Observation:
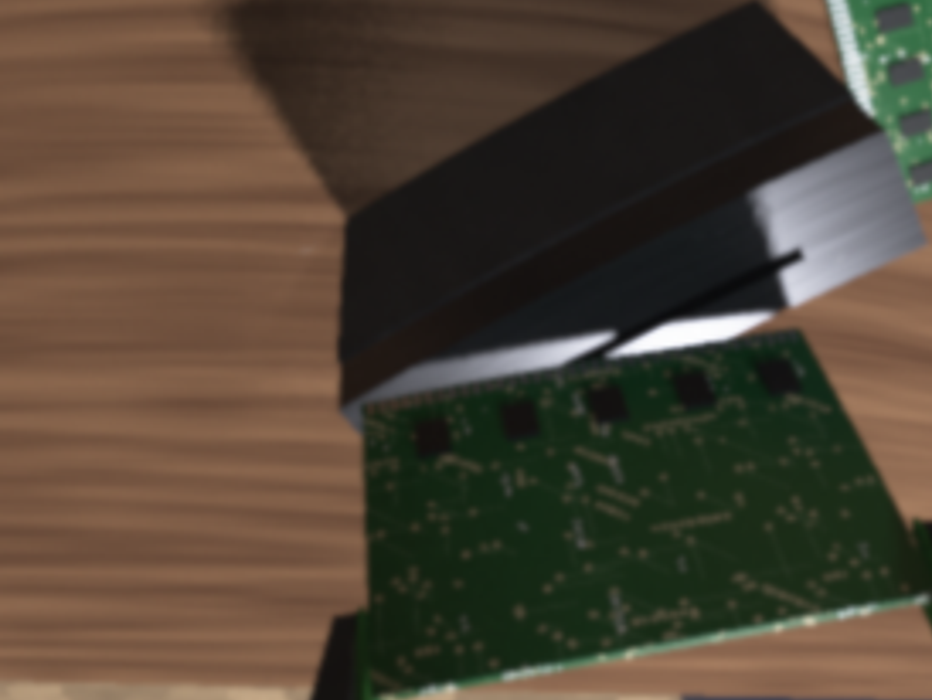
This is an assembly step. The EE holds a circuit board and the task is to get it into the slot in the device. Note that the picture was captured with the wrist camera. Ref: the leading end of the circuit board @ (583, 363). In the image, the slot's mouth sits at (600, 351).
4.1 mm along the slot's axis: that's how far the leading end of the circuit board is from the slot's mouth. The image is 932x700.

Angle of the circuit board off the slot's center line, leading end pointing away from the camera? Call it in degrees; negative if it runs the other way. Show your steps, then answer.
If it were straight, the circuit board would be seen about 35° from end-on
It's seen about 36° from end-on
Its rear end leans 36 - 35 = 1° away from the camera, so its leading end points toward the camera
=> -1
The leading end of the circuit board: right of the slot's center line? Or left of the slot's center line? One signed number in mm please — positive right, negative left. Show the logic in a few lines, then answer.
Leading end at (583, 363), slot at (600, 351)
Gap along the axis ≈ 4.1 mm
Pushed straight in, it lands at (579, 350)
Its miss has a component of 19.7 px left
Scale that way ≈ 5.85 px/mm
Offset = 19.7 / 5.85 = 3.4 mm
=> -3.4
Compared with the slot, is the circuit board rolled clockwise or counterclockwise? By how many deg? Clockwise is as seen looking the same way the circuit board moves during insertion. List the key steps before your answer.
Across its leading end, its midline runs from (371, 404) to (790, 331)
Matched to the slot, that would run from (403, 460) to (776, 267)
So it's rolled about 22° clockwise
=> clockwise, 22 degrees
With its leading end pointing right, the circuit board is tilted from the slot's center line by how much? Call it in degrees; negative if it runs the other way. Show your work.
Leading end at (583, 363)
50 mm back along its center line: (642, 571)
If it were straight, that would be at (636, 569)
The difference has a component of 5.8 px right
At about 7.39 px/mm, that's 5.8 / 7.39 = 0.8 mm
Its rear end leans asin(0.8 / 50) = 1° that way, so its leading end points left
=> -1
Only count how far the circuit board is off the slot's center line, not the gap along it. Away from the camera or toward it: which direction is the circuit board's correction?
Away from the camera.
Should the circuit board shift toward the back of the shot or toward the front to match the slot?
Toward the back
